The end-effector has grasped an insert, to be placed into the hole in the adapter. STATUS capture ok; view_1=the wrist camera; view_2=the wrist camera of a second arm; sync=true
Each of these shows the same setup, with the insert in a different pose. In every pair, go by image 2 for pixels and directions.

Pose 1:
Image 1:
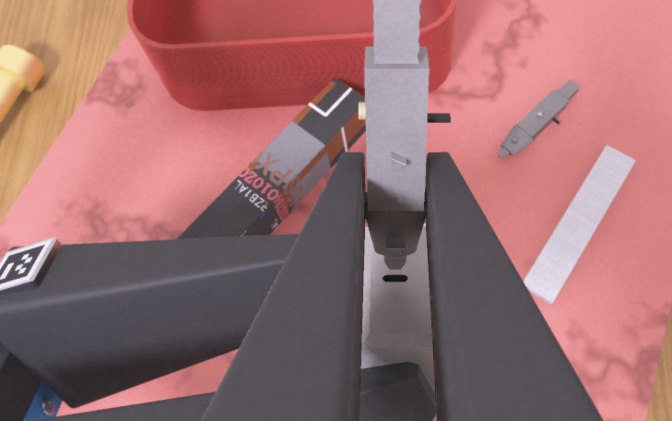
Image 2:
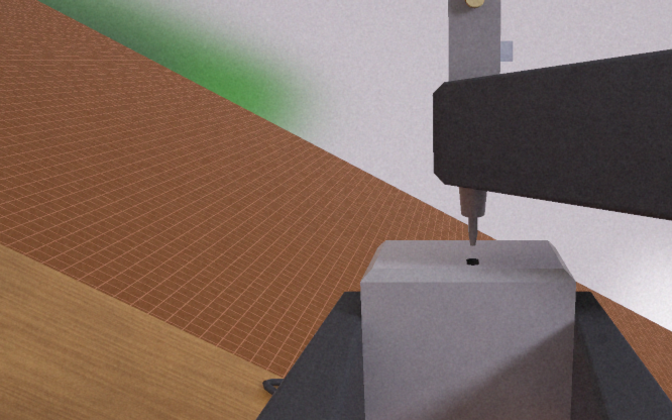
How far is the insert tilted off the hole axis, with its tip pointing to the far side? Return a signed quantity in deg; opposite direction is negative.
0

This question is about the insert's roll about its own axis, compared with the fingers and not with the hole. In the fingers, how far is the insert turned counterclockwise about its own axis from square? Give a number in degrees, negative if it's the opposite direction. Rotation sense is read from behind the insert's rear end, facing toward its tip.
0

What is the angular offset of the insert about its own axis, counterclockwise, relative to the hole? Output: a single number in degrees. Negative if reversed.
0

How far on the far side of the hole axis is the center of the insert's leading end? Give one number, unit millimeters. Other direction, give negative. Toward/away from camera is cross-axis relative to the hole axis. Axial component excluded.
0.0

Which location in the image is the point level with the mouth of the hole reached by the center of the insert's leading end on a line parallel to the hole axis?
(472, 261)

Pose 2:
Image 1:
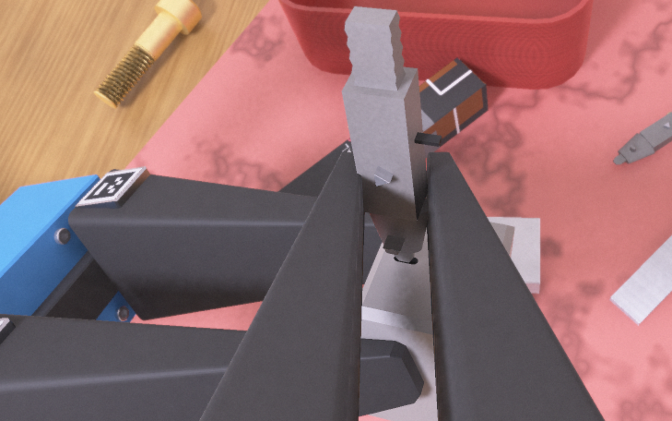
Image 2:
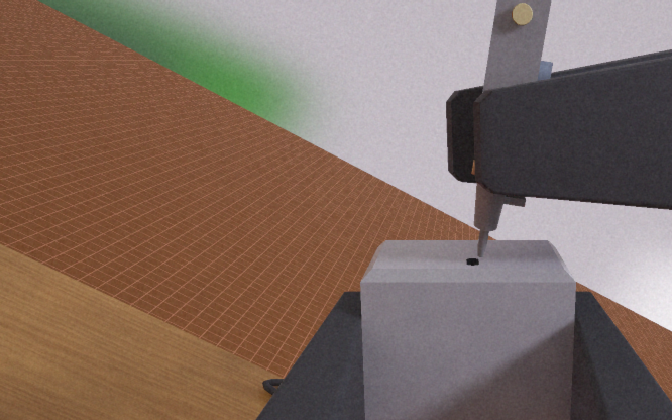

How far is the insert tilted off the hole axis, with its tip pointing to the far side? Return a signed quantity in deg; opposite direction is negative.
3

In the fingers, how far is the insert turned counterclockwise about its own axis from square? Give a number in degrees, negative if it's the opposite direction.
-18

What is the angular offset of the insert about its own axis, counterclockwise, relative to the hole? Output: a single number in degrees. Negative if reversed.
-2

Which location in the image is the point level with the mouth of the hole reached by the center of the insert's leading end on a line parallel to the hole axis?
(480, 261)

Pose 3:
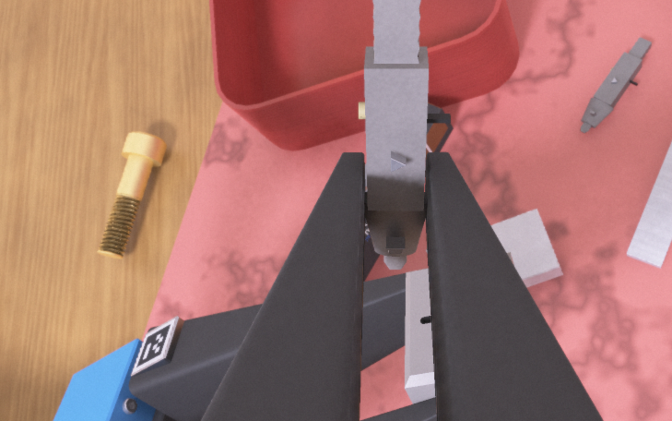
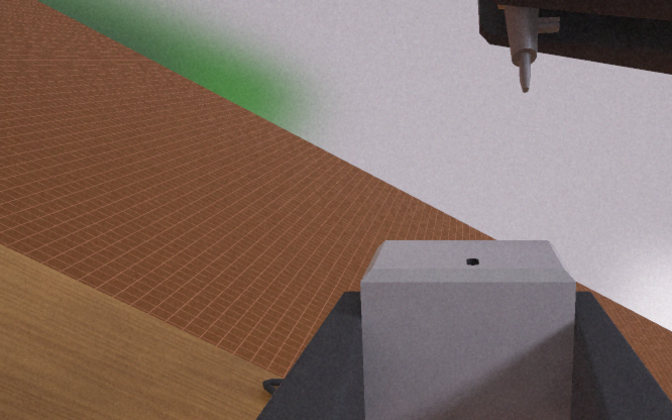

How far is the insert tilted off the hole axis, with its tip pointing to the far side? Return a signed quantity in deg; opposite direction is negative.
-17

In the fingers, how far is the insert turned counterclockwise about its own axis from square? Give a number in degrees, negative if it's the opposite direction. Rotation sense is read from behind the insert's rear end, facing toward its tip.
-1

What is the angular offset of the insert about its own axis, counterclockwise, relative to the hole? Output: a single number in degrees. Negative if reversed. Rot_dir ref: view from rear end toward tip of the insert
1

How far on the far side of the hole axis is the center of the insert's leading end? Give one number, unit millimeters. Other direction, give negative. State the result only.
0.5

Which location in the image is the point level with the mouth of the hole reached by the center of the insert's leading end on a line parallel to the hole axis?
(522, 261)

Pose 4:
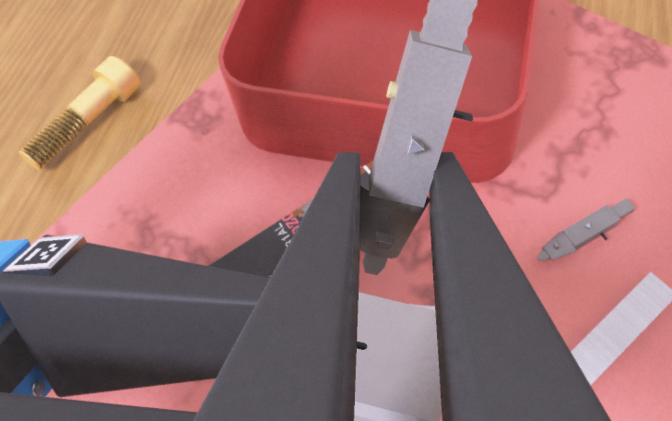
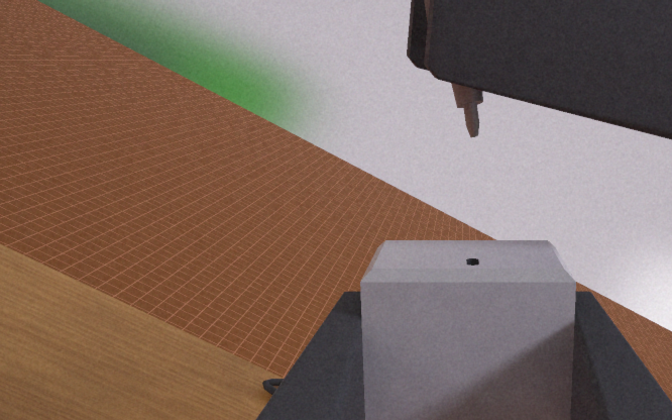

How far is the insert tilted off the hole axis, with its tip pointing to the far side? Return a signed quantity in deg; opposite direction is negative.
-7

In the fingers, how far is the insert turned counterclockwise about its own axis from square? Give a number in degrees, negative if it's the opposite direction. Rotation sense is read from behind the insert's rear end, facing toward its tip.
2

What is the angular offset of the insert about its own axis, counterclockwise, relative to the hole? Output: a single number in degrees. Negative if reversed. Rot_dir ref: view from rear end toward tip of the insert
13

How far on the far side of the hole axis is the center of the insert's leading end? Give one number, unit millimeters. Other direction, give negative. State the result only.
1.5

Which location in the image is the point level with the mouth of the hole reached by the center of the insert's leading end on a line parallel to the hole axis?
(473, 259)

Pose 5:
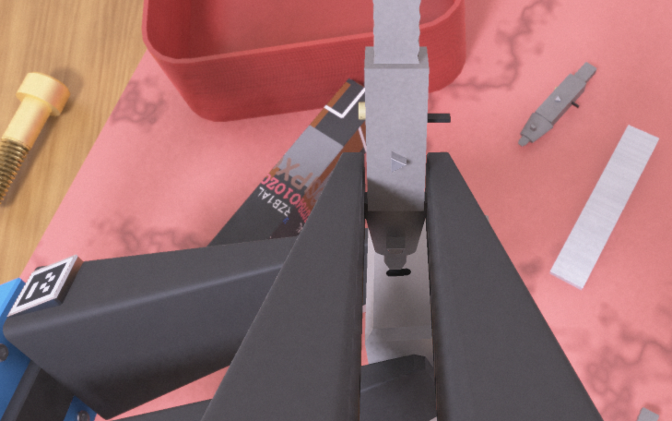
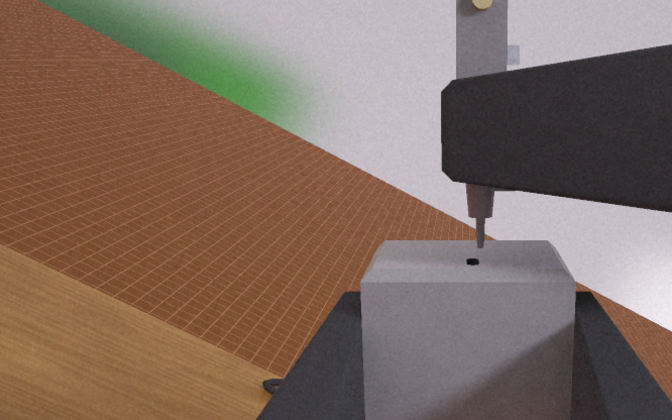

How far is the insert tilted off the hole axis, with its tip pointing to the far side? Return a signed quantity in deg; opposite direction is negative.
-5

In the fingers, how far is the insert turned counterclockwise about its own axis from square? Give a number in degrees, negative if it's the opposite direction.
0

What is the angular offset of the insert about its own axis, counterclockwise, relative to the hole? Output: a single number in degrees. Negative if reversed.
0

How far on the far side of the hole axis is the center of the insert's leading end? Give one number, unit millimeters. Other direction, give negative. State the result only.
-0.4

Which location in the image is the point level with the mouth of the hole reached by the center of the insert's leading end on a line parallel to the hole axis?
(480, 262)
